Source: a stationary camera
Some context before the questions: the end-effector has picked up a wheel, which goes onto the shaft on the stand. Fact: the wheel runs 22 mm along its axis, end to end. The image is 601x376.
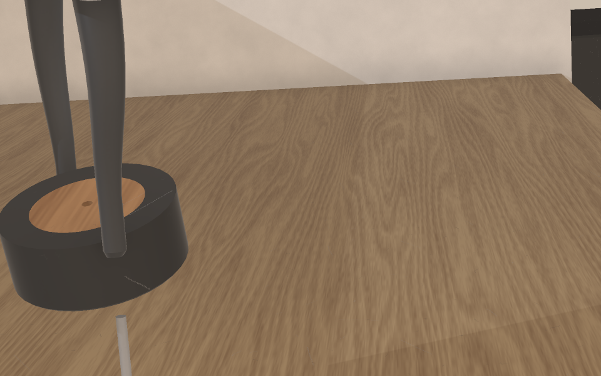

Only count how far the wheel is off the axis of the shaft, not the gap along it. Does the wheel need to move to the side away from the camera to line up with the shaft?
No
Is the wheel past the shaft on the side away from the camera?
Yes
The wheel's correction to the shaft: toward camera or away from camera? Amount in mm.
Toward camera, 10.1 mm.
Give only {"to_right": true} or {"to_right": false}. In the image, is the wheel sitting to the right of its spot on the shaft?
{"to_right": false}
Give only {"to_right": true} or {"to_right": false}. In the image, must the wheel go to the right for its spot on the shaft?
{"to_right": true}
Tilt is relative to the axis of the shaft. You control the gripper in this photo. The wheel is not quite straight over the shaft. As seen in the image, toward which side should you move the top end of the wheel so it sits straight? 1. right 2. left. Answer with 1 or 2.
1
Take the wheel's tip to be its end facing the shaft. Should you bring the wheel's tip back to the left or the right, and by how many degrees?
The left, 7°
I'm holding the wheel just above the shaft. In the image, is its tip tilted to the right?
Yes
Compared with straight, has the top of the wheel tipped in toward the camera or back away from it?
It has tipped 14 degrees in toward the camera.
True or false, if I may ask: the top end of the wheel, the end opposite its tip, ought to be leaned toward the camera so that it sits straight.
False
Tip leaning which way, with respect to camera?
Away from the camera.
